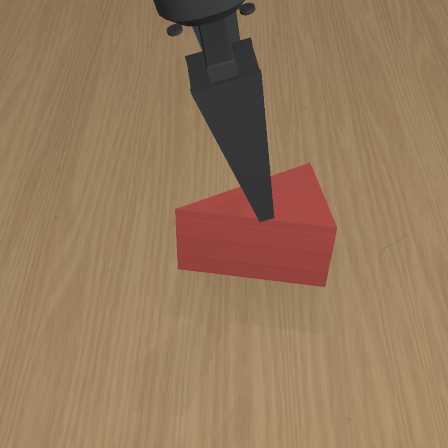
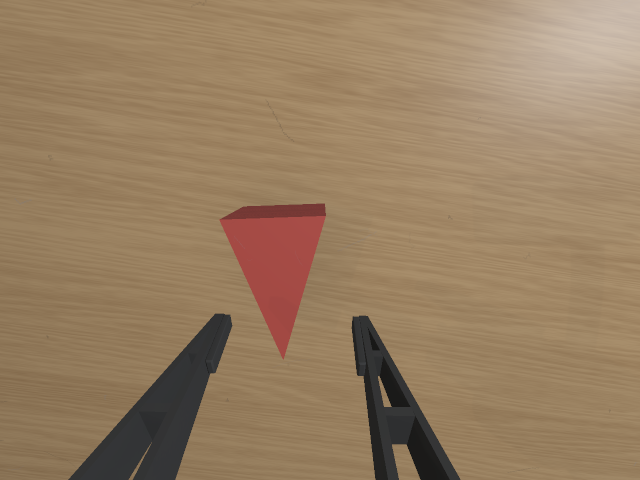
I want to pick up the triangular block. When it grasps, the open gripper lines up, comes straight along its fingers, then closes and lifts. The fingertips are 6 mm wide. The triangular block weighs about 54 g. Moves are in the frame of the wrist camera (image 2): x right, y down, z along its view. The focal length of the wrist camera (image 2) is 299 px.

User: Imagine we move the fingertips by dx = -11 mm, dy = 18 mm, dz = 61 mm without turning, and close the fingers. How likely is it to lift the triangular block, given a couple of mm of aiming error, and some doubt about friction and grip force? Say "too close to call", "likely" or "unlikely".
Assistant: likely

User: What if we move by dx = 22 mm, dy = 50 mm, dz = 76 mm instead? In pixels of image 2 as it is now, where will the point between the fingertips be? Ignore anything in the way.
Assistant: (338, 368)

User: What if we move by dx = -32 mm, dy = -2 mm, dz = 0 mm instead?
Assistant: (205, 316)

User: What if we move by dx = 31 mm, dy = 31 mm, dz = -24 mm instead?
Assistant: (392, 453)

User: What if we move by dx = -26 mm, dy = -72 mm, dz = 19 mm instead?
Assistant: (236, 141)

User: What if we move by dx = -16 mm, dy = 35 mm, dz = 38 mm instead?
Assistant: (266, 370)

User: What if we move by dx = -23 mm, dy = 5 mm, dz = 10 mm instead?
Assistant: (236, 325)
